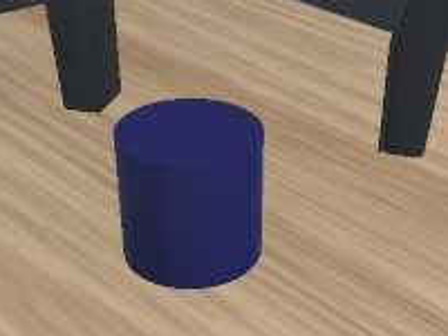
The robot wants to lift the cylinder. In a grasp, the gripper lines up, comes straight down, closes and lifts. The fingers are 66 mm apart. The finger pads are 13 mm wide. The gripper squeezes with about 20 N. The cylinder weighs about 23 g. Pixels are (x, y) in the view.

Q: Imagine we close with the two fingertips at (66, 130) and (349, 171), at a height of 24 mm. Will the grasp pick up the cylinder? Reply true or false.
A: true
